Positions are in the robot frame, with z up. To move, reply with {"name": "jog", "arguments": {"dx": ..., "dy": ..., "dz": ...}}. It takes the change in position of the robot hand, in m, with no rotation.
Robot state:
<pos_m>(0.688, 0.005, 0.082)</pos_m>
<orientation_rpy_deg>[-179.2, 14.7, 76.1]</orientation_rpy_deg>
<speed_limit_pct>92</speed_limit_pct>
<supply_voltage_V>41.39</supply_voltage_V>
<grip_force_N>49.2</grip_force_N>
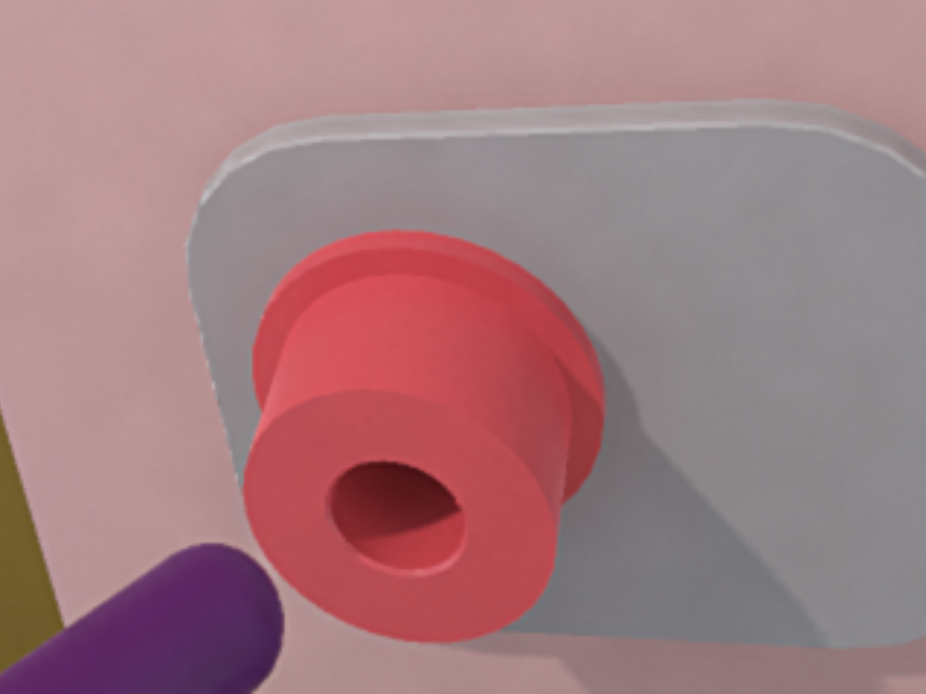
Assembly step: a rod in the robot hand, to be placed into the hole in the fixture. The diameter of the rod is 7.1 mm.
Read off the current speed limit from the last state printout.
92%
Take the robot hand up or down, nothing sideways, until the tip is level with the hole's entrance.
{"name": "jog", "arguments": {"dx": 0.000, "dy": 0.000, "dz": -0.020}}
